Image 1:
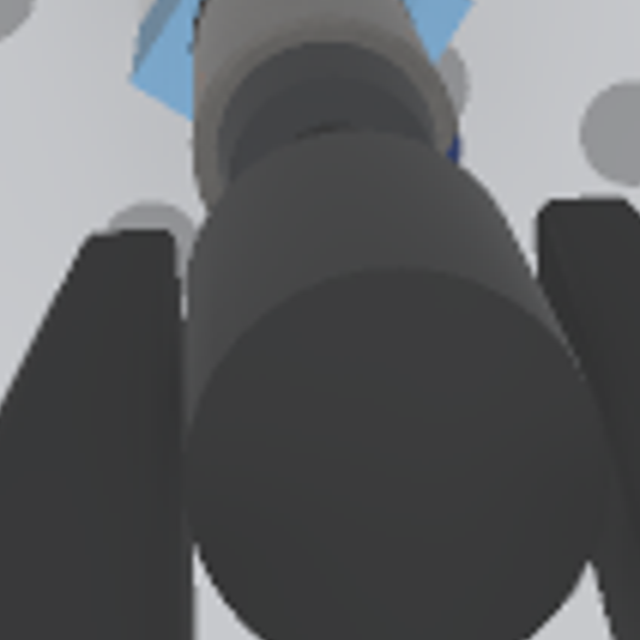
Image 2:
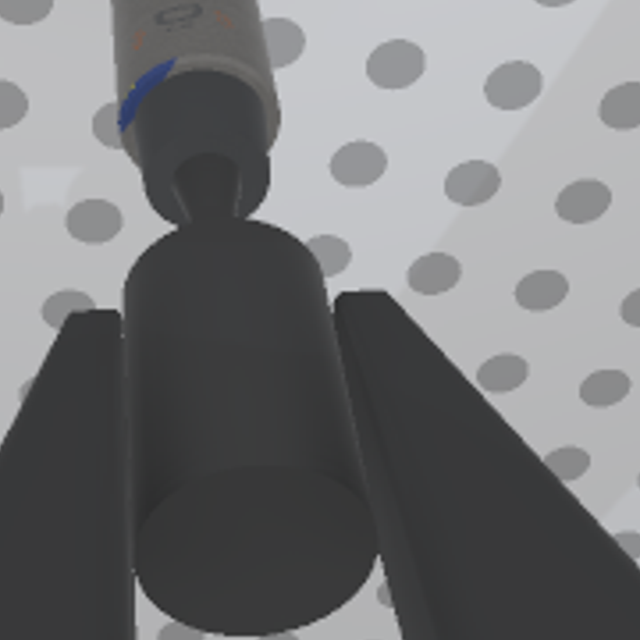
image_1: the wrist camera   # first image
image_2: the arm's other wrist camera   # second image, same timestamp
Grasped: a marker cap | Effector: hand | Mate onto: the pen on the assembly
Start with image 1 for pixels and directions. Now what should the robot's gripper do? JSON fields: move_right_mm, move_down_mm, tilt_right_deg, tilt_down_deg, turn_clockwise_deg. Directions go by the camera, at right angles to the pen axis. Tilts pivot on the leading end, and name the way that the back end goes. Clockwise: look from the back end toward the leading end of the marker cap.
{"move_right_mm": -0.2, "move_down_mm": -2.3, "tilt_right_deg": 0, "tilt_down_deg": -1, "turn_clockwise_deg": 0}
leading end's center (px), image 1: (354, 298)
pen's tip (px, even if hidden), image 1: (339, 203)
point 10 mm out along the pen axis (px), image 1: (347, 240)
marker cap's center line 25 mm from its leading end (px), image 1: (388, 442)
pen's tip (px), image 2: (212, 221)
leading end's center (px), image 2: (223, 296)
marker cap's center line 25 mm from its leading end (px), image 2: (249, 504)
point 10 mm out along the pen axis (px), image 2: (221, 288)
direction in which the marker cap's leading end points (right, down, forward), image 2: [-0.05, -0.50, 0.86]
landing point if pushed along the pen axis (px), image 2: (211, 203)
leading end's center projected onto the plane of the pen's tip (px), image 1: (342, 242)
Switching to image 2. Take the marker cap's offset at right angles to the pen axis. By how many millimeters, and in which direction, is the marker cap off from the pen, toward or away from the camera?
2 mm toward the camera
